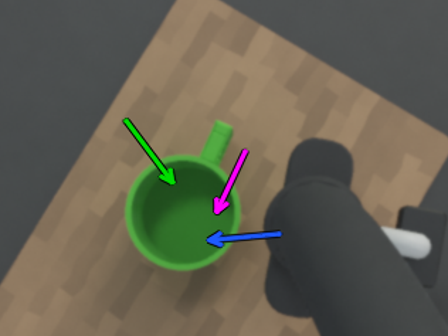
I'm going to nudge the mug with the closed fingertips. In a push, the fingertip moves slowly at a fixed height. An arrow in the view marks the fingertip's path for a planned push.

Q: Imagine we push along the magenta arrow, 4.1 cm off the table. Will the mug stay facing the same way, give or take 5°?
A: No

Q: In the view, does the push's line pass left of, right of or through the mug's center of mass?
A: Right of it

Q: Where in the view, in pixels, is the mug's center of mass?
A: (190, 205)

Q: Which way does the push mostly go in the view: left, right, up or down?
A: down
